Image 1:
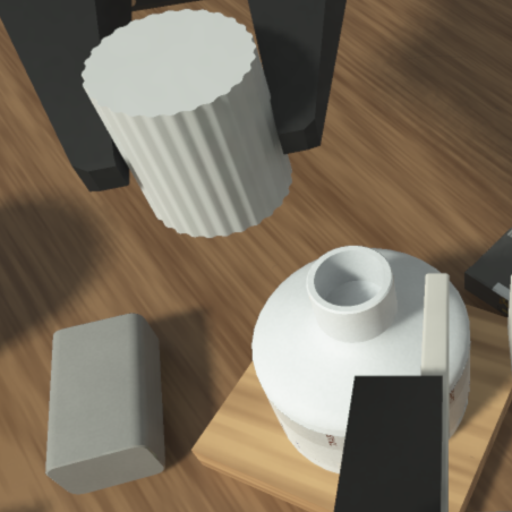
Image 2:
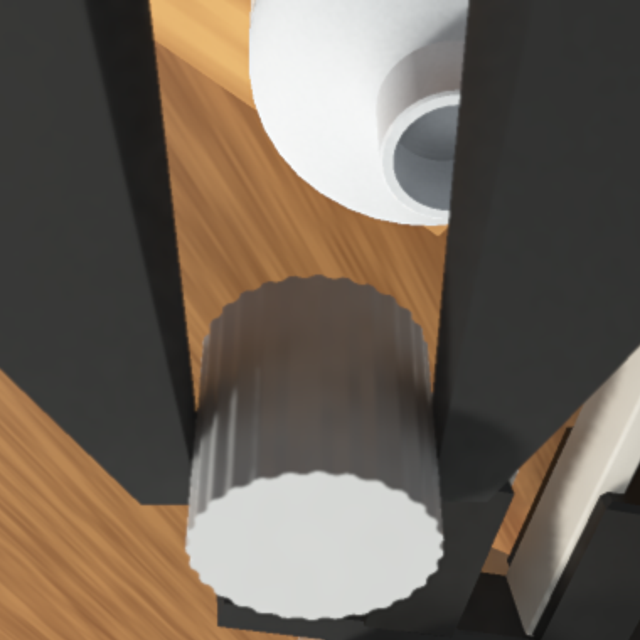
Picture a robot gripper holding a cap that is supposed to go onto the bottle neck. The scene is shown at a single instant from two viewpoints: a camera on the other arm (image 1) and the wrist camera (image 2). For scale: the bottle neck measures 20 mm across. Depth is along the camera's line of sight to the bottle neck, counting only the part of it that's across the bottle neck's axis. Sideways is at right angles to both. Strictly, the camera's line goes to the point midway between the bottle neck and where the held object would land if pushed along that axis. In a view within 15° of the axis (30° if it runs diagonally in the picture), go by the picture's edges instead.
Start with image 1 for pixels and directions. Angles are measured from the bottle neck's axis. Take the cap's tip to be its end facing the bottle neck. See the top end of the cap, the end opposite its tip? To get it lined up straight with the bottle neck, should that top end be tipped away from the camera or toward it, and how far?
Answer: Away from the camera, 2 degrees.
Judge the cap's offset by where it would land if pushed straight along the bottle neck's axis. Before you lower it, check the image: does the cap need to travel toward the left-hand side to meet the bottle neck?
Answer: No
